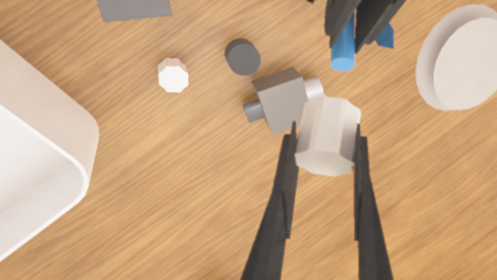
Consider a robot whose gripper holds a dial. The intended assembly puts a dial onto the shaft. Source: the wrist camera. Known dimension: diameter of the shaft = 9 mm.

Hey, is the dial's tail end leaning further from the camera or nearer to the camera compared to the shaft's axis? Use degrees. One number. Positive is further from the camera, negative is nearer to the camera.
-5
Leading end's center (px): (332, 112)
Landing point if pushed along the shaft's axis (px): (333, 75)
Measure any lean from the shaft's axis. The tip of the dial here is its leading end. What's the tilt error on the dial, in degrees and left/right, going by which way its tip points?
7° right
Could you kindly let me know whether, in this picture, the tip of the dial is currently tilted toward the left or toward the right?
The tip is tilted toward the right.
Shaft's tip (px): (342, 64)
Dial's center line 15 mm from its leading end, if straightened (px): (331, 149)
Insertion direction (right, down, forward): [0.02, -0.93, 0.36]
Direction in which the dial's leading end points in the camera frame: [0.14, -0.89, 0.44]
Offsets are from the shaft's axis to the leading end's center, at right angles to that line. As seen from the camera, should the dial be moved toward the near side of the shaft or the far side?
near
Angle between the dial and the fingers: 22 deg
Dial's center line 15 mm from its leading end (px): (326, 147)
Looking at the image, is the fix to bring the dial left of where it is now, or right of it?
The fix is to bring it right.
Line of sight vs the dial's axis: 59 deg
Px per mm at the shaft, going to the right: 2.7
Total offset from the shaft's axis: 7.9 mm
